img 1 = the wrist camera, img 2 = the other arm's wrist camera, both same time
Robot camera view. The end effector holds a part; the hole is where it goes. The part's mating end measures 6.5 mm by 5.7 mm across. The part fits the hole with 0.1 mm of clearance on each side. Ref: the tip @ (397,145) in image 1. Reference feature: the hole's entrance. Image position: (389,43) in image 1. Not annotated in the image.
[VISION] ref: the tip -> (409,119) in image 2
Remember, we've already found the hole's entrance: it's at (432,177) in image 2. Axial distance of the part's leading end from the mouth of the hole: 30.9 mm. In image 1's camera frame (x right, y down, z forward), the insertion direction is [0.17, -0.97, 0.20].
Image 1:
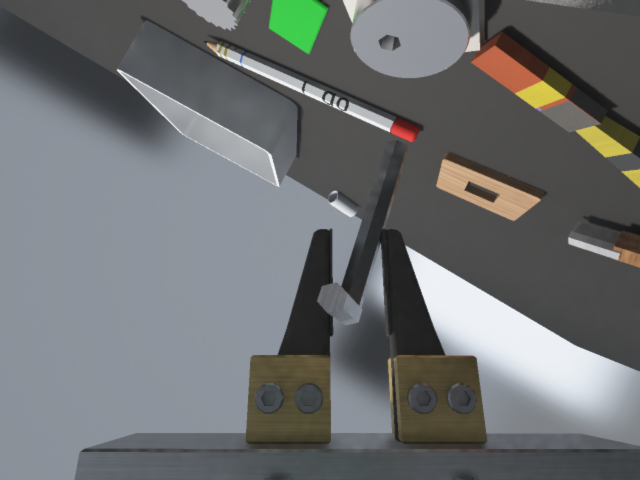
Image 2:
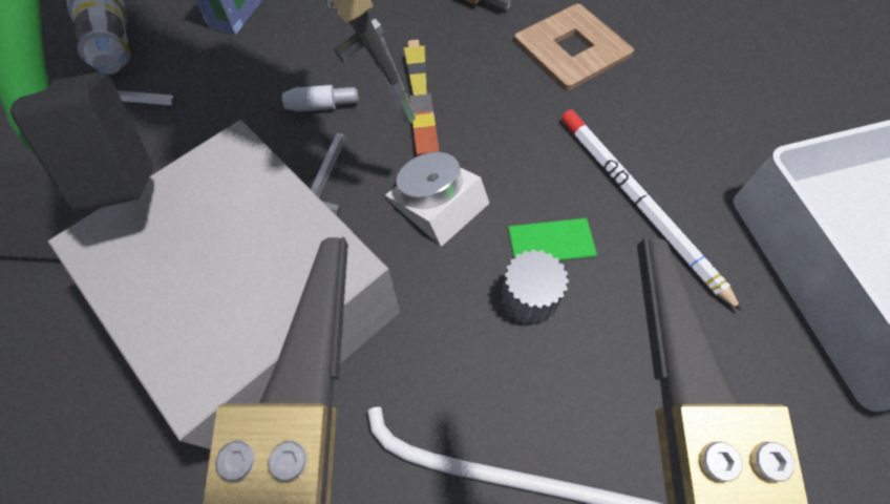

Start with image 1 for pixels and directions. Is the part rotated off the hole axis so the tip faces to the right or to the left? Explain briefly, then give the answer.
Tip at (397,145)
30 mm back along its center line: (366,248)
If it were straight, that would be at (382,253)
The difference has a component of 16.7 px to the left
At about 3.98 px/mm, that's 16.7 / 3.98 = 4.2 mm
Its back end leans asin(4.2 / 30) = 8° that way, so its tip points to the right
So: Right
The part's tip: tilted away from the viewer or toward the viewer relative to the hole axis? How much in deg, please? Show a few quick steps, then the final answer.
Tip at (397,145)
30 mm back along its center line: (366,248)
If it were straight, that would be at (382,253)
The difference has a component of 1.6 px toward the viewer
At about 0.76 px/mm, that's 1.6 / 0.76 = 2.1 mm
Its back end leans asin(2.1 / 30) = 4° that way, so its tip points away from the viewer
So: 4° away
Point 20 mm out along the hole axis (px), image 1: (379,105)
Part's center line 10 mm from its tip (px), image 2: (402,102)
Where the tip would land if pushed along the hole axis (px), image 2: (428,170)
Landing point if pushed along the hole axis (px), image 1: (411,47)
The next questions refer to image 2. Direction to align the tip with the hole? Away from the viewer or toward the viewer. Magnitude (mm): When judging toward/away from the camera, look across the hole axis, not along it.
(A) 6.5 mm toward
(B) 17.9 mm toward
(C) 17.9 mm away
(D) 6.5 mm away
A
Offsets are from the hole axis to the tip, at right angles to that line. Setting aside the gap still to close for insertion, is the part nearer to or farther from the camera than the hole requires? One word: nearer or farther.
farther
